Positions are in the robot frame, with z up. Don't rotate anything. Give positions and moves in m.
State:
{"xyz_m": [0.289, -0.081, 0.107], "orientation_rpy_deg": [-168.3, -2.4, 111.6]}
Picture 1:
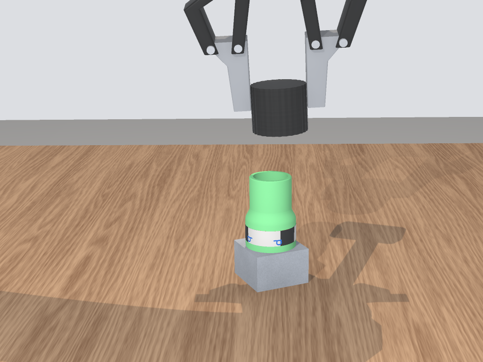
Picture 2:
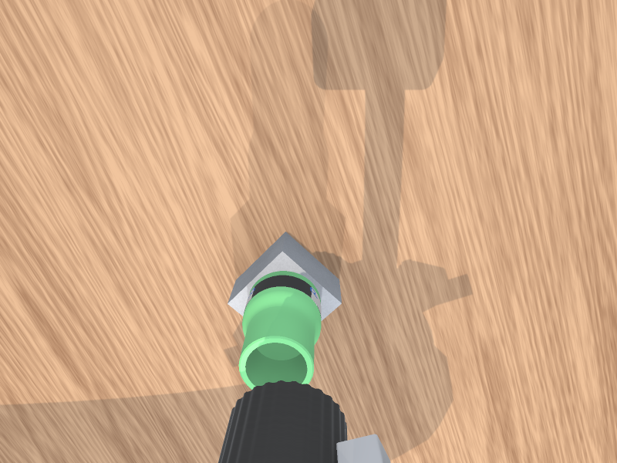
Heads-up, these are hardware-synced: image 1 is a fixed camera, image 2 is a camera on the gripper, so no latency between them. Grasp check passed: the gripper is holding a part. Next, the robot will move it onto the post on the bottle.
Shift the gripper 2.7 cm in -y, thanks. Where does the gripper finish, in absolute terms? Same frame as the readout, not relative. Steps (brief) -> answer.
Now at [0.289, -0.081, 0.107]
Move by [0.000, -0.027, 0.000]
x: 0.289 + 0.000 = 0.289
y: -0.081 - 0.027 = -0.108
z: 0.107 + 0.000 = 0.107
So: [0.289, -0.108, 0.107]
